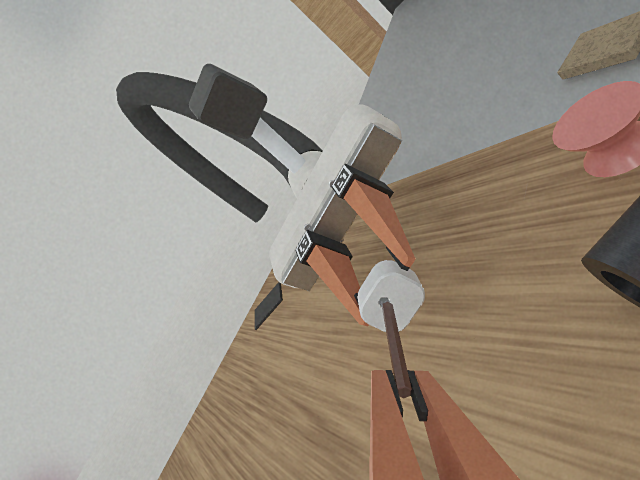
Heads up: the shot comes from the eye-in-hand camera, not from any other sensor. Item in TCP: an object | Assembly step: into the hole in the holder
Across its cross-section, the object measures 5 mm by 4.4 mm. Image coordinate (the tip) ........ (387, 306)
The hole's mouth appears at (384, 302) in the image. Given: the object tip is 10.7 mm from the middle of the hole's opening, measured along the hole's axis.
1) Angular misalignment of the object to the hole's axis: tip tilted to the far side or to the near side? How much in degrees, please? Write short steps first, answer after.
Tip at (387, 306)
50 mm back along its center line: (402, 385)
If it were straight, that would be at (409, 381)
The difference has a component of 2.9 px to the far side
At about 2.58 px/mm, that's 2.9 / 2.58 = 1.1 mm
Its back end leans asin(1.1 / 50) = 1° that way, so its tip points to the near side
Answer: 1° to the near side

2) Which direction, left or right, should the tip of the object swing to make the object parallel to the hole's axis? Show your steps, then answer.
Tip at (387, 306)
50 mm back along its center line: (402, 385)
If it were straight, that would be at (409, 381)
The difference has a component of 7.4 px left
At about 3.16 px/mm, that's 7.4 / 3.16 = 2.3 mm
Its back end leans asin(2.3 / 50) = 3° that way, so its tip points right
Answer: Left

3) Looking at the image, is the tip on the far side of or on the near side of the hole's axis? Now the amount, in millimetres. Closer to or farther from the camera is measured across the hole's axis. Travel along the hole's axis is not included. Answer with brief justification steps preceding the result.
Tip at (387, 306), hole at (384, 302)
Gap along the axis ≈ 10.7 mm
Pushed straight in, it lands at (384, 295)
Its miss has a component of 7.2 px to the near side
Scale that way ≈ 1.94 px/mm
Offset = 7.2 / 1.94 = 3.7 mm
Answer: 3.7 mm to the near side
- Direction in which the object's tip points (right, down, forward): [0.06, -0.38, 0.92]
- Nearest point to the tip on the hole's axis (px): (387, 313)
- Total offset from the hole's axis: 3.8 mm
